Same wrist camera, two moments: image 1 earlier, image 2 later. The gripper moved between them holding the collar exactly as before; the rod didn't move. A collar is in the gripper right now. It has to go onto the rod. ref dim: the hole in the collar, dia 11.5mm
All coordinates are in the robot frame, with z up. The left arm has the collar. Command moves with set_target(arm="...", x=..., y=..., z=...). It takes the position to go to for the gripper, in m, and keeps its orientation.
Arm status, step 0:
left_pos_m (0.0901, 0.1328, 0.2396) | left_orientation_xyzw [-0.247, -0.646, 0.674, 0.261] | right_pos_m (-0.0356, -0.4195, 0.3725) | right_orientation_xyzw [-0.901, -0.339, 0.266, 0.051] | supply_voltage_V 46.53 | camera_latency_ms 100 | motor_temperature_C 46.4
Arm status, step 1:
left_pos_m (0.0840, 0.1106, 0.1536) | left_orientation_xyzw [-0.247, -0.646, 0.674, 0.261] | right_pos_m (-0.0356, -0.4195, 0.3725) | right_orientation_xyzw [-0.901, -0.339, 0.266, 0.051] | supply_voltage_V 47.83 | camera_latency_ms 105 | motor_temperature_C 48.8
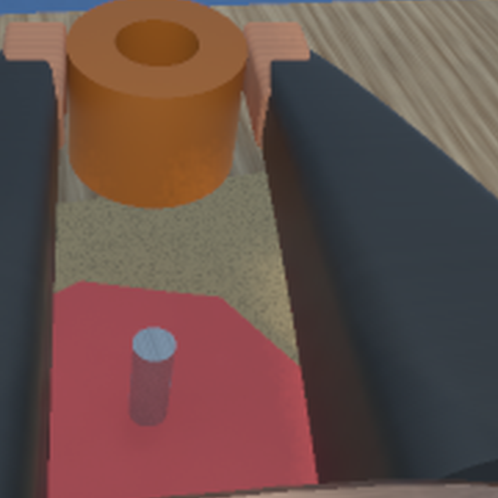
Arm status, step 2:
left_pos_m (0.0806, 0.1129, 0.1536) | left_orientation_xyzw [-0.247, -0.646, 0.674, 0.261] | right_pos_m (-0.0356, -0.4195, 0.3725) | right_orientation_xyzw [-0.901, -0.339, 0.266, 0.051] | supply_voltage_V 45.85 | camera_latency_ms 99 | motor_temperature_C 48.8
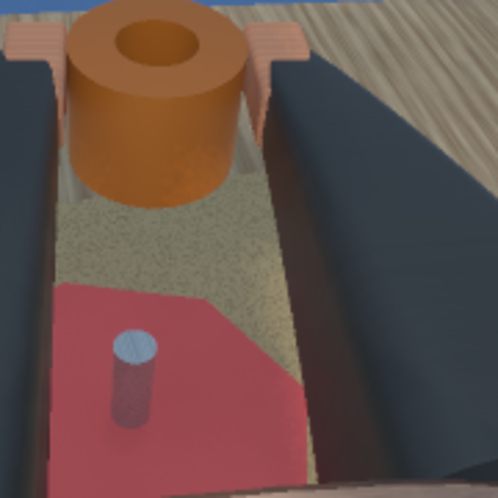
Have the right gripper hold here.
set_target(arm="right", x=-0.0356, y=-0.4195, z=0.3725)

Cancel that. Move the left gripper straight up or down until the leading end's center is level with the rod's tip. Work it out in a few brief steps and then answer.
Now at (0.0806, 0.1129, 0.1536)
Move by (0.0000, 0.0000, -0.0620)
x: 0.0806 + 0.0000 = 0.0806
y: 0.1129 + 0.0000 = 0.1129
z: 0.1536 - 0.0620 = 0.0916
=> set_target(arm="left", x=0.0806, y=0.1129, z=0.0916)

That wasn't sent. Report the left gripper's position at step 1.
(0.0840, 0.1106, 0.1536)
